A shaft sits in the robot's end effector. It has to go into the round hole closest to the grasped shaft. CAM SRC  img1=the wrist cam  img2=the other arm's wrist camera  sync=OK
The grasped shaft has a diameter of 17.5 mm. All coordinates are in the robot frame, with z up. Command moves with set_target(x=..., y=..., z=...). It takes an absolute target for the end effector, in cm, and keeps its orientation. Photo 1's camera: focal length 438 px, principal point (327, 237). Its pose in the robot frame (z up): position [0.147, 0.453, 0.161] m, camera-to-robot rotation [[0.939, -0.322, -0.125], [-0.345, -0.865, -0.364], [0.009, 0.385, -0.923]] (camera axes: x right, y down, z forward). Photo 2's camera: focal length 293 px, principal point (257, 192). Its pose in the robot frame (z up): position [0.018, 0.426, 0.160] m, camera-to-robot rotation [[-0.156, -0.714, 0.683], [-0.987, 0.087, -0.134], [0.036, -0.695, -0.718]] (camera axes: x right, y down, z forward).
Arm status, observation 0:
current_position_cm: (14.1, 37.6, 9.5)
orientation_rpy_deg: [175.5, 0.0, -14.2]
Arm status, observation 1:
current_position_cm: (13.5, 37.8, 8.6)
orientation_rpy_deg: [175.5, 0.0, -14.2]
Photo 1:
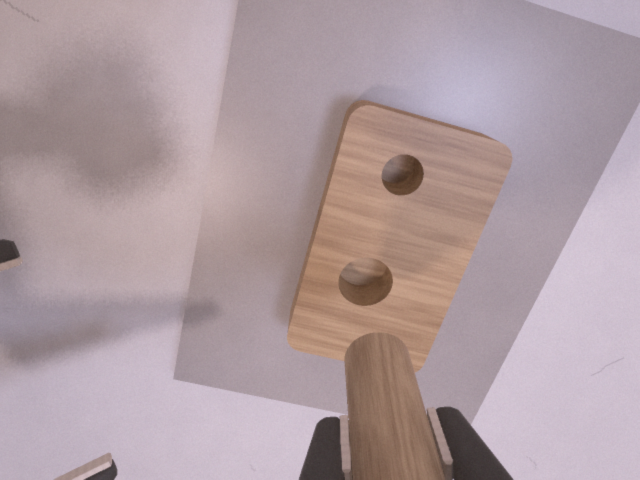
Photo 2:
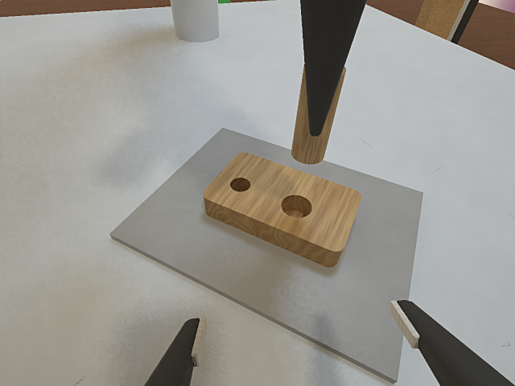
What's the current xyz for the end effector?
(13.5, 37.8, 8.6)
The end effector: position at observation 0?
(14.1, 37.6, 9.5)
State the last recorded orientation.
[175.5, 0.0, -14.2]
